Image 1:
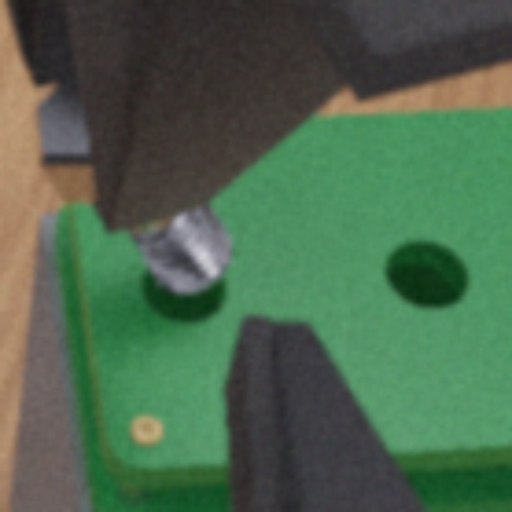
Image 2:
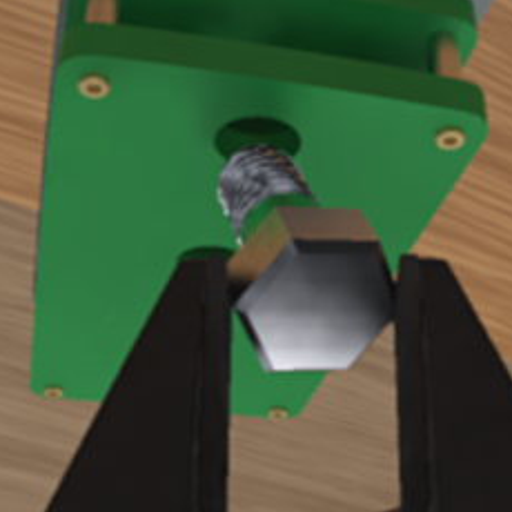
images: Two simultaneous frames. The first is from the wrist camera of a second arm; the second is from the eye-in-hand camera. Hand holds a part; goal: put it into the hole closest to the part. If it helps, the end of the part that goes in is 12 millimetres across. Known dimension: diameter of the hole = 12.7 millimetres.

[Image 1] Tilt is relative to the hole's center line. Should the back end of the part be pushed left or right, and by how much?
Right, 31.2°
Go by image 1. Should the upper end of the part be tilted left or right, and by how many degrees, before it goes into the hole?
Right, 31.2 degrees
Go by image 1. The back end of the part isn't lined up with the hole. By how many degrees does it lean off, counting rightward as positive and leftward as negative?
-31.2°
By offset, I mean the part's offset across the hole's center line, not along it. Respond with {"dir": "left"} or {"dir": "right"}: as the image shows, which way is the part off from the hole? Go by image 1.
{"dir": "right"}
